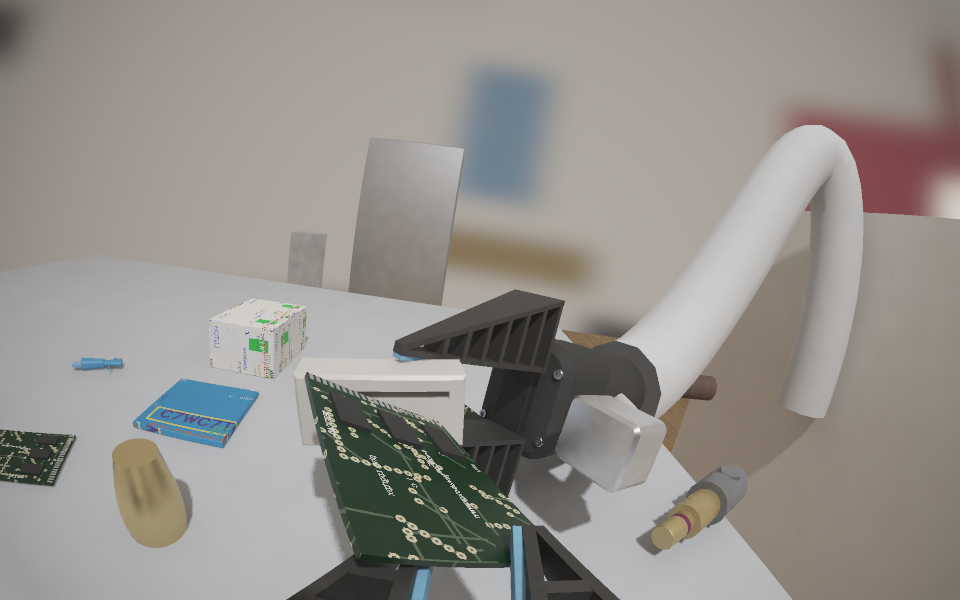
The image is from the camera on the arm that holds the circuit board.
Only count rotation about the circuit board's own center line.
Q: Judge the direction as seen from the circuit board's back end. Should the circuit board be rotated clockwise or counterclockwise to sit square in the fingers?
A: Counterclockwise
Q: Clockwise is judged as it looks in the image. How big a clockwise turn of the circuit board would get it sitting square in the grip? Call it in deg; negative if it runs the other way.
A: -29
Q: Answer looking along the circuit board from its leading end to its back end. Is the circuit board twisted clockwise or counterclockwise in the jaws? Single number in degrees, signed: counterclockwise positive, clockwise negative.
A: 29
